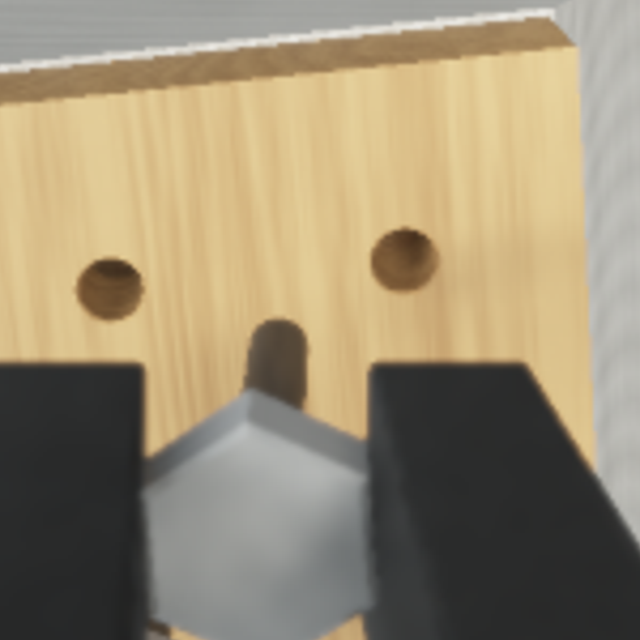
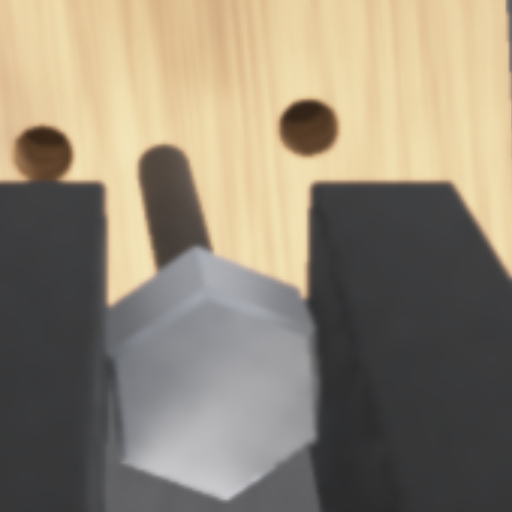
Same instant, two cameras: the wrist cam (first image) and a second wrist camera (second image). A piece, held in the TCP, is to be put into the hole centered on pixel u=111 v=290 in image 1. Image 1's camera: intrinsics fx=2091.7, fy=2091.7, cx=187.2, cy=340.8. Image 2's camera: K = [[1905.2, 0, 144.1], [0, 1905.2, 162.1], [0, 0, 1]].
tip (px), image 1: (278, 347)
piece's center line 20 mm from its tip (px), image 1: (270, 432)
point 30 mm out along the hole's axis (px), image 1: (95, 428)
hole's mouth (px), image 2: (308, 128)
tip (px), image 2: (163, 169)
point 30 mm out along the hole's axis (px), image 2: (342, 239)
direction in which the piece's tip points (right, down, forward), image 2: [-0.07, -0.33, 0.94]
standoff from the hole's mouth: 13.1 mm
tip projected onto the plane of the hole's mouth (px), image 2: (161, 126)
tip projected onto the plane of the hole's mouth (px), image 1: (272, 293)

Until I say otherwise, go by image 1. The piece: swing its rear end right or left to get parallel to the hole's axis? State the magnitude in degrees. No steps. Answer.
4° right

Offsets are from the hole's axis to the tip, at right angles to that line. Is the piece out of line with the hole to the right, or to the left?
right

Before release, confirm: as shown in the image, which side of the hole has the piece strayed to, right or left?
Right

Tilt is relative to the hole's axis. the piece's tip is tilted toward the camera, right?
no

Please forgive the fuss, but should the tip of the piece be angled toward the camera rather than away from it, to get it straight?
Yes
